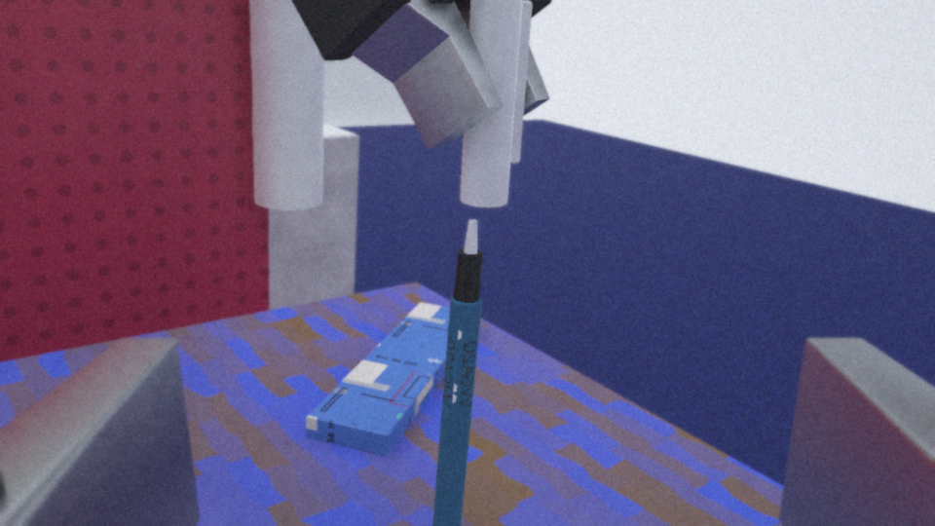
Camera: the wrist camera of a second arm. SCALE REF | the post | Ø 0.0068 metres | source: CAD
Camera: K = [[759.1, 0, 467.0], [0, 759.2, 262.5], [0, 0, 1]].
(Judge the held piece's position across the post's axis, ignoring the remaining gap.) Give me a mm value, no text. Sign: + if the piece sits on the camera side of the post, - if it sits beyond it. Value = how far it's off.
-2.4

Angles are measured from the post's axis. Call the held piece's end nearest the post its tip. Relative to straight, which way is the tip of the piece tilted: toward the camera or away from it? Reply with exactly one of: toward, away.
away

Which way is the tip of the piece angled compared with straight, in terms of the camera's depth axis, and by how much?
Away from the camera, 2°

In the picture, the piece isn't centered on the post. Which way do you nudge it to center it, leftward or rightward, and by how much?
Leftward, 2.2 mm
